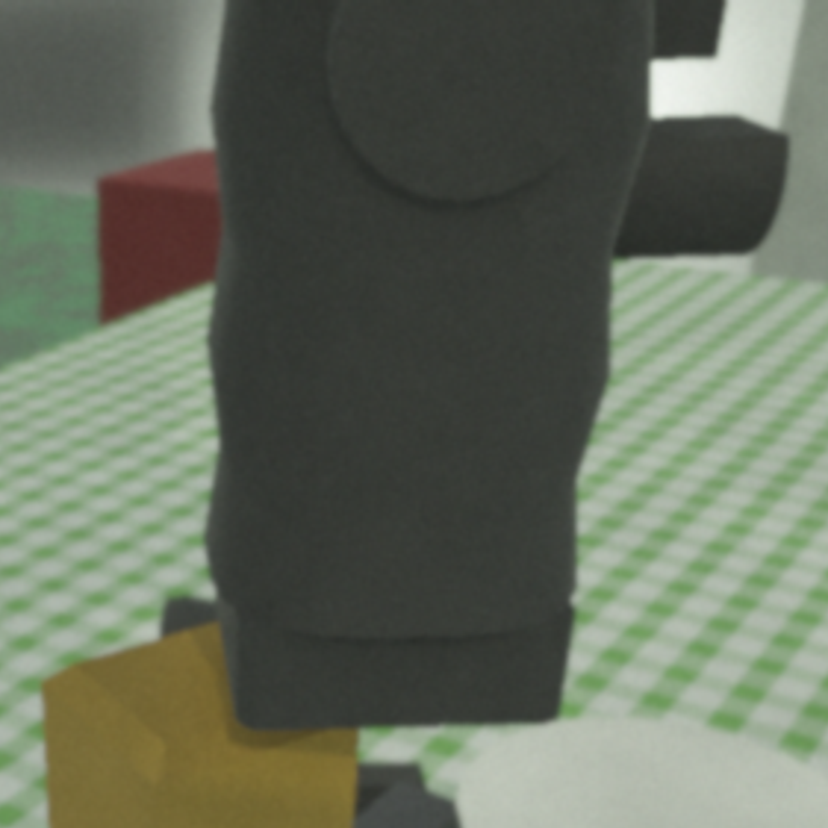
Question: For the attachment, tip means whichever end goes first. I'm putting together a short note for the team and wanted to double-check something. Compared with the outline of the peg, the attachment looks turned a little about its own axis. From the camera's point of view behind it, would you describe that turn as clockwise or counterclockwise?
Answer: Clockwise

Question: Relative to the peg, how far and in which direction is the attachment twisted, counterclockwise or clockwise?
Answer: It's twisted 29° clockwise.

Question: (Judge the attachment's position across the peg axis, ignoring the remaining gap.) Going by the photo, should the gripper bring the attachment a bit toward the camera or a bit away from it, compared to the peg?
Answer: A bit away from the camera, 1 mm.

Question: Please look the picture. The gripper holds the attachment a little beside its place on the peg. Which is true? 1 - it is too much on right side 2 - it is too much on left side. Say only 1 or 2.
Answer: 1

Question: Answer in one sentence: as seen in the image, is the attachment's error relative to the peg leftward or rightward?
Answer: Its error is rightward.
